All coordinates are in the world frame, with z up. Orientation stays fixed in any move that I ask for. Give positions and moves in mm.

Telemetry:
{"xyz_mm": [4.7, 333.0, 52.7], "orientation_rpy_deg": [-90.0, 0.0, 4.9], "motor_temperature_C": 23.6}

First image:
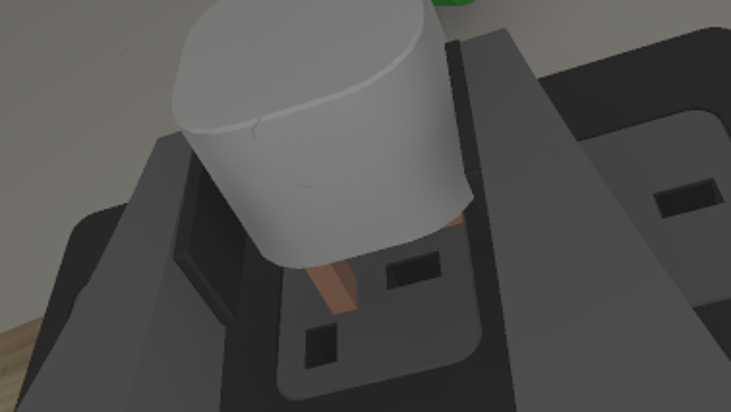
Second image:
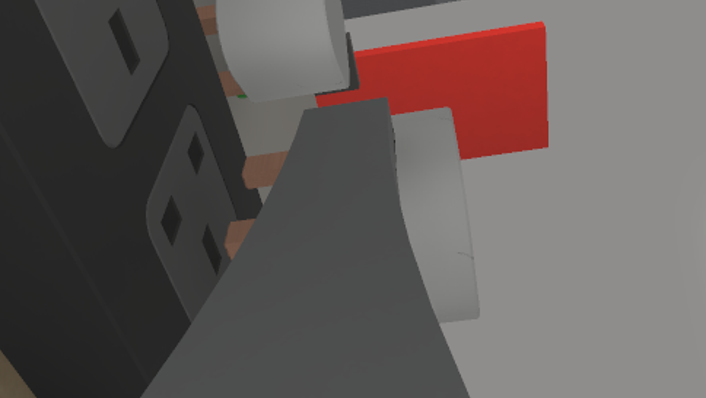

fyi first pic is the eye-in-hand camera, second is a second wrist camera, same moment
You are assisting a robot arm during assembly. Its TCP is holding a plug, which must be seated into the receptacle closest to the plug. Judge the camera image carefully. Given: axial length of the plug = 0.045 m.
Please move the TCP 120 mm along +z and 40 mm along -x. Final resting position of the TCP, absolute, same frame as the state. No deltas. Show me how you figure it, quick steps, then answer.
Now at [4.7, 333.0, 52.7]
Move by [-40.0, 0.0, 120.0]
x: 4.7 - 40.0 = -35.3
y: 333.0 + 0.0 = 333.0
z: 52.7 + 120.0 = 172.7
Answer: [-35.3, 333.0, 172.7]
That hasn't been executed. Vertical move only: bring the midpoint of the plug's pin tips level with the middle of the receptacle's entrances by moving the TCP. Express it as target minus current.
[0.0, 0.0, -8.0]
